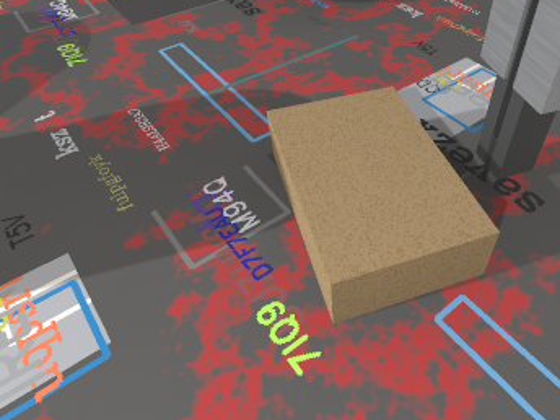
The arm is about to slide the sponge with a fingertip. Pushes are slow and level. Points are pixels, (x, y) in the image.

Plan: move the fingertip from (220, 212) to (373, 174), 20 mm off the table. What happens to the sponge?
It slides along with almost no turn.
